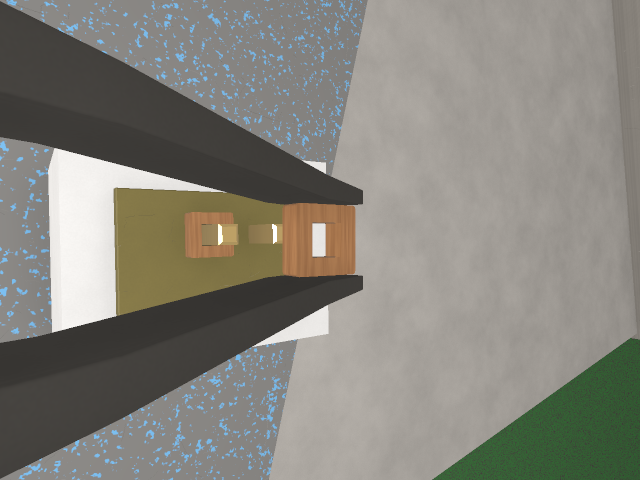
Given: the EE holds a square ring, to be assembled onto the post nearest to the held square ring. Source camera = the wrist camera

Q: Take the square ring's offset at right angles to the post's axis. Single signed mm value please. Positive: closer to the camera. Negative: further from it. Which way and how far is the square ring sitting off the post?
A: -1
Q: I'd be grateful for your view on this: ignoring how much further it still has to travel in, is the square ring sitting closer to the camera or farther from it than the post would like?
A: farther
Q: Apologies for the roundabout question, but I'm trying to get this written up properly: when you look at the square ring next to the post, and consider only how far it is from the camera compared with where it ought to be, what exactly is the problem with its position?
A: It's too far from the camera
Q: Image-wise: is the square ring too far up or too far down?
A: Too far down
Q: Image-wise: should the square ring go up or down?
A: Up
